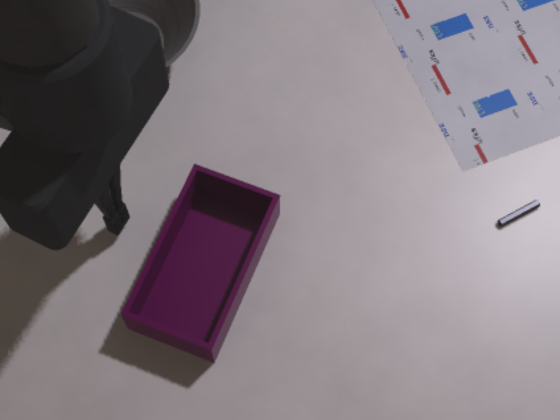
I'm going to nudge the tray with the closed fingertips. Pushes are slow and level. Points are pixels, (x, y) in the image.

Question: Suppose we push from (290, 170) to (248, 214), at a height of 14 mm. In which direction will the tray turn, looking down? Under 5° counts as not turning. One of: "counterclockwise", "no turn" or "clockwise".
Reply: no turn
